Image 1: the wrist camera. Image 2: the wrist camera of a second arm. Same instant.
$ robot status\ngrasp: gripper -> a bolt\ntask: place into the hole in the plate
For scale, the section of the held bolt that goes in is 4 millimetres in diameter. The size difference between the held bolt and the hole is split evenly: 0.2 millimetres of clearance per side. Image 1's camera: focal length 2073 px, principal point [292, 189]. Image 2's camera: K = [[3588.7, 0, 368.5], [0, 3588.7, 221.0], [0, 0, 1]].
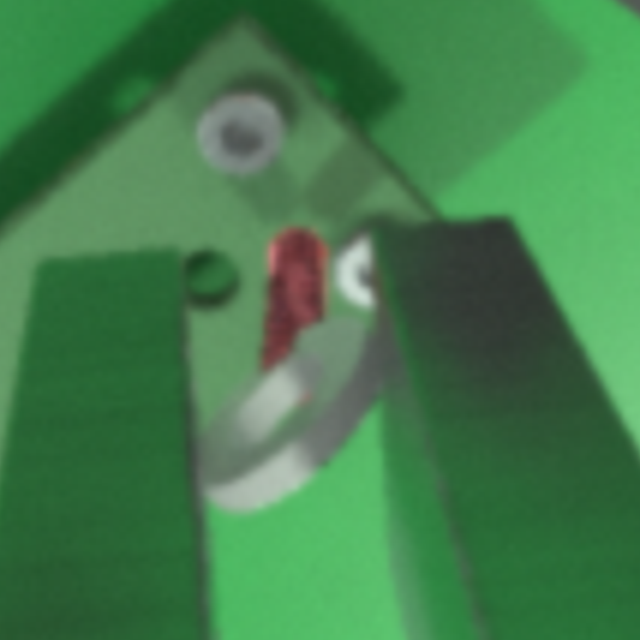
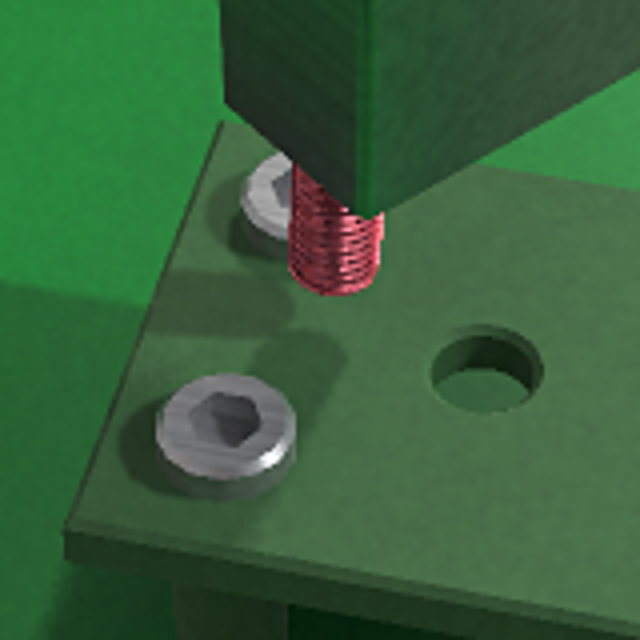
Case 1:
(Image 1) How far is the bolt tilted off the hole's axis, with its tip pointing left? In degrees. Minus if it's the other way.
-4.4
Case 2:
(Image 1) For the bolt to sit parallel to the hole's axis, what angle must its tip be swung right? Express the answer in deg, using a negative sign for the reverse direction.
-4.4
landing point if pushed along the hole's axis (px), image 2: [332, 314]
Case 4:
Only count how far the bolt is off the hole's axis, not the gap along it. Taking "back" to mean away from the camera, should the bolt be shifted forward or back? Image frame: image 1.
back
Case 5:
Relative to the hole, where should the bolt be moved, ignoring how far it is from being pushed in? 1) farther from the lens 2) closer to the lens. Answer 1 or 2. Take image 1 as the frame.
1
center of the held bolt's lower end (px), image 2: [332, 264]
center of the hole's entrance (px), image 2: [482, 368]
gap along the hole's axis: 3.2 mm
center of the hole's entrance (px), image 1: [207, 279]
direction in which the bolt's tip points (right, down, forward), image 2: [-0.06, 0.66, 0.75]
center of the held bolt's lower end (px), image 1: [298, 251]
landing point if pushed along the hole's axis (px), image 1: [295, 232]
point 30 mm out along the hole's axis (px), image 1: [215, 504]
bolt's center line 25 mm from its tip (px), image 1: [288, 435]
